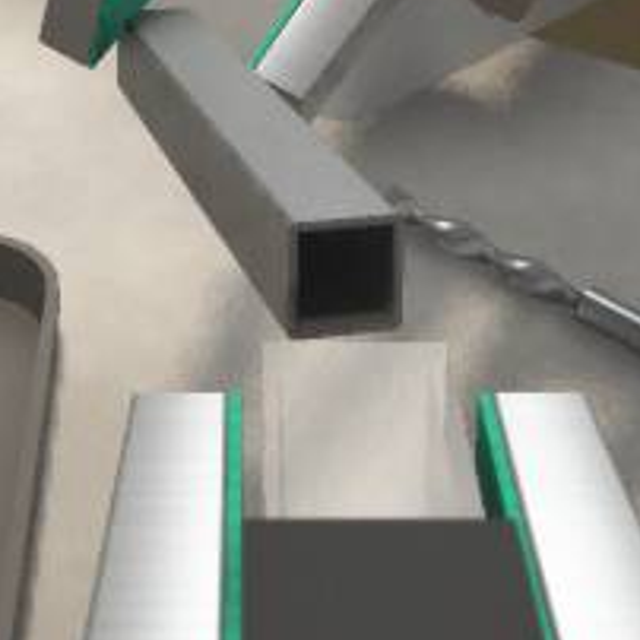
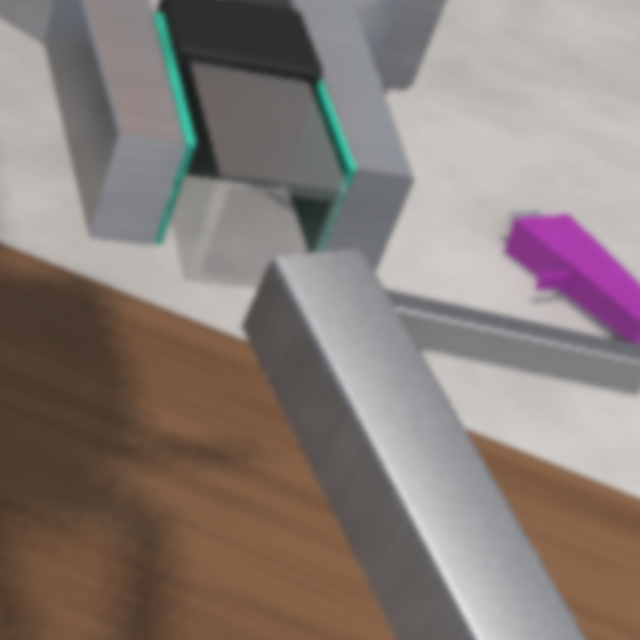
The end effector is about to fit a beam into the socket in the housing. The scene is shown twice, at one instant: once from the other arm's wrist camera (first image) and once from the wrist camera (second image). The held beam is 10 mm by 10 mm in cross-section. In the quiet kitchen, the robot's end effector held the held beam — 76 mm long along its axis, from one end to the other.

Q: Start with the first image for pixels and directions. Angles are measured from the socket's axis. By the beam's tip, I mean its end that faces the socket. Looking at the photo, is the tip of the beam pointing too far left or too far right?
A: It's pointing too far right.
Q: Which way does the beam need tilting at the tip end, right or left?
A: Left
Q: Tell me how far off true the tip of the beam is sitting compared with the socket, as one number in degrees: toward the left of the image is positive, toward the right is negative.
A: -16°
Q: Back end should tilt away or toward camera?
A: toward
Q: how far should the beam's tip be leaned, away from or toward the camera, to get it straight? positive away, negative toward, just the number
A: +6°
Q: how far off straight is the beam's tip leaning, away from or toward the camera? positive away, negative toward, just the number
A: -6°
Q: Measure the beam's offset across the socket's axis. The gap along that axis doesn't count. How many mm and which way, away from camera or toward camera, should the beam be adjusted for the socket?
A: 4.2 mm away from the camera.
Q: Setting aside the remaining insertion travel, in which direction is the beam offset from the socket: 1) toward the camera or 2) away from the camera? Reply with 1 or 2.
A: 1
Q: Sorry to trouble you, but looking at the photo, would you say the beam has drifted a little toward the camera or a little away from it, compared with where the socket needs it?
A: toward
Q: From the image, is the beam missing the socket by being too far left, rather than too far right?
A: No
